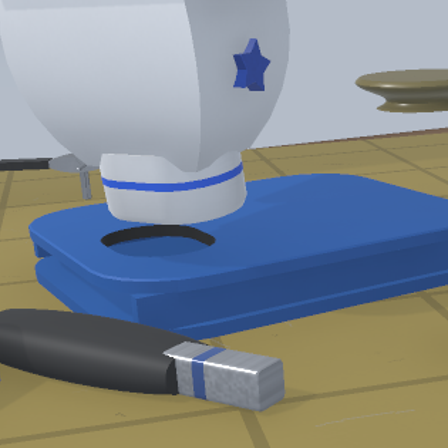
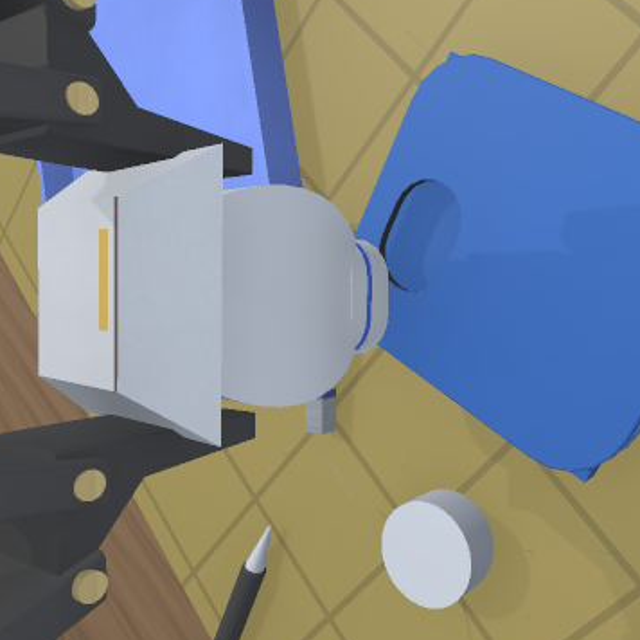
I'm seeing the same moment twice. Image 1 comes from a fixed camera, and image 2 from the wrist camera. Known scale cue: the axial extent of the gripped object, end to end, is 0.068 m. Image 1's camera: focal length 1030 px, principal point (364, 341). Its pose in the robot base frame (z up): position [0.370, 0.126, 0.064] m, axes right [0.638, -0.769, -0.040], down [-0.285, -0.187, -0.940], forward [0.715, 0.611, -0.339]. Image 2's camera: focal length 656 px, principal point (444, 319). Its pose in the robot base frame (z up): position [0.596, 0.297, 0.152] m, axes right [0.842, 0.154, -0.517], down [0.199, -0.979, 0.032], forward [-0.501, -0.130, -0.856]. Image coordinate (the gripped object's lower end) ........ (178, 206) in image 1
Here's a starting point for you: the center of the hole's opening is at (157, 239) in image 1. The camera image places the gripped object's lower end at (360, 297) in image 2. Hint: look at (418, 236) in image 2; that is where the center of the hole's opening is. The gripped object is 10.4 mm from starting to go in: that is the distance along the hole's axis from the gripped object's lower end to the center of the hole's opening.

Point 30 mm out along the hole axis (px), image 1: (141, 93)
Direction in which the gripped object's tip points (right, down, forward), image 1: [0.10, 0.90, 0.42]
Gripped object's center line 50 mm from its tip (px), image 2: (172, 294)
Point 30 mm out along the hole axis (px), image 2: (341, 225)
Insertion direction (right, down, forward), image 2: [0.52, -0.03, 0.86]
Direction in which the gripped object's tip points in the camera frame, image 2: [0.61, -0.02, 0.79]
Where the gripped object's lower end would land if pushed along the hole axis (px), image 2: (385, 296)
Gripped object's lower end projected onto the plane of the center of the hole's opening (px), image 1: (183, 259)
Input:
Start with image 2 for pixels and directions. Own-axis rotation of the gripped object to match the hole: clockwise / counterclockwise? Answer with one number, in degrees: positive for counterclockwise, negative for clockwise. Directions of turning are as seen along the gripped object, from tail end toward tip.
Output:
-28
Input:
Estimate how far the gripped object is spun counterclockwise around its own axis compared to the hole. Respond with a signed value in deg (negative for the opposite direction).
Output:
28
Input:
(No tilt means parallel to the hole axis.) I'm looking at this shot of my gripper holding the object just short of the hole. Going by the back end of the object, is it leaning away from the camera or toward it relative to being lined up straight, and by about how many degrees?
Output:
Away from the camera, 6°
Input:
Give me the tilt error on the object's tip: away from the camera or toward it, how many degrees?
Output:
Toward the camera, 6°
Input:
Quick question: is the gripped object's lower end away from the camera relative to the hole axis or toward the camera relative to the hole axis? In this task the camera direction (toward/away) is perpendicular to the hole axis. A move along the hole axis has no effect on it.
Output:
Away
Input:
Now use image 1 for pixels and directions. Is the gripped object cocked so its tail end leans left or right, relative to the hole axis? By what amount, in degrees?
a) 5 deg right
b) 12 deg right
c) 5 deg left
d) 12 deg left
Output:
c
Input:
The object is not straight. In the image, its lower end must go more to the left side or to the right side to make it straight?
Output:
left
